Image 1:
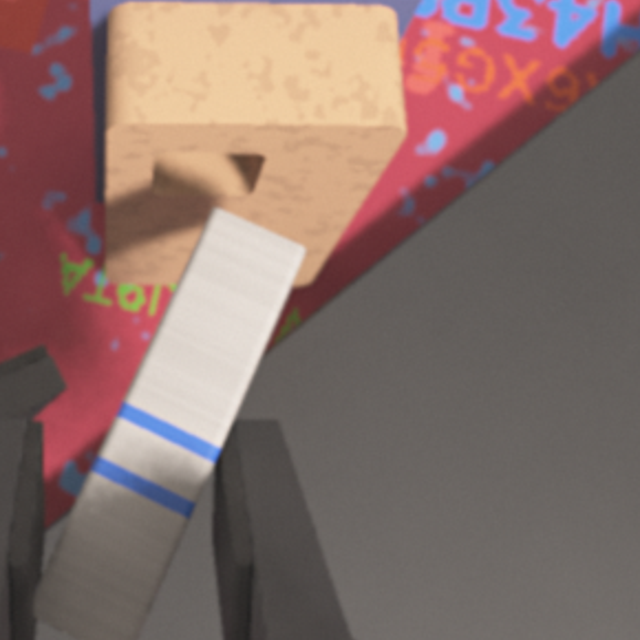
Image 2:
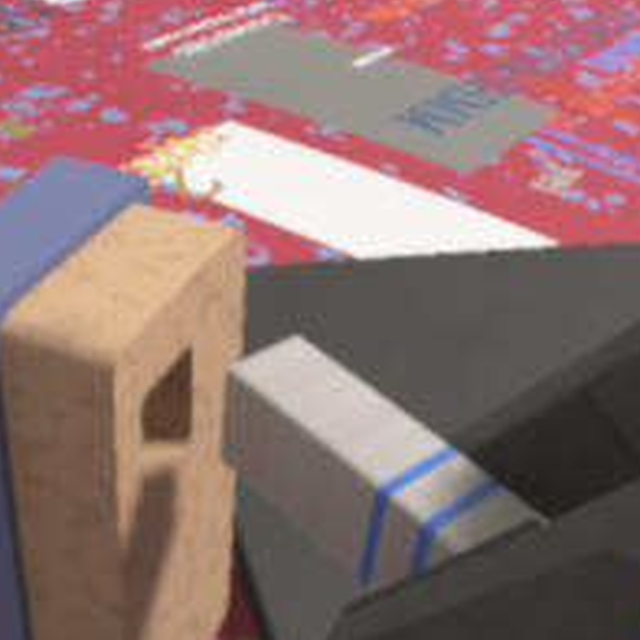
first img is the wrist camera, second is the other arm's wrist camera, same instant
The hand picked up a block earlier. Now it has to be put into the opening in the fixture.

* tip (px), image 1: [253, 242]
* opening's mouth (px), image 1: [206, 175]
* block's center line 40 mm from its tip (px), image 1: [102, 579]
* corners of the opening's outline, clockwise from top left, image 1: [154, 152], [268, 153], [252, 196], [149, 195]
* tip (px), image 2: [259, 399]
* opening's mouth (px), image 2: [168, 423]
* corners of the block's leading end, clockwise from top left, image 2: [225, 368], [300, 333], [289, 426], [218, 463]
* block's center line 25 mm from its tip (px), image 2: [415, 523]
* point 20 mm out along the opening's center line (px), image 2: [327, 476]
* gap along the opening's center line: 9.3 mm
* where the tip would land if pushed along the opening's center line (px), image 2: [187, 376]
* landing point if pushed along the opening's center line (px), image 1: [250, 165]
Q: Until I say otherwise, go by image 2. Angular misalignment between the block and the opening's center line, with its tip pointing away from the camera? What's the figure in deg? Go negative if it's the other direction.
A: 18
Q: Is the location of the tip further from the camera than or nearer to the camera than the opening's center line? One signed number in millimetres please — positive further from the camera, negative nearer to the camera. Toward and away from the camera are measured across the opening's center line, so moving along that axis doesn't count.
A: 1.5
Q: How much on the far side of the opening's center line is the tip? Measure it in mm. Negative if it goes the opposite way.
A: 1.5
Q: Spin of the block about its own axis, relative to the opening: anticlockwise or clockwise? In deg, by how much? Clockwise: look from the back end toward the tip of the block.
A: anticlockwise, 1 deg
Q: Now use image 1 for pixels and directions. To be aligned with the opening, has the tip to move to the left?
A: yes
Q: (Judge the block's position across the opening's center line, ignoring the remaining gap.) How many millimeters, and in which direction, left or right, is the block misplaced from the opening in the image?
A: 5.3 mm, right
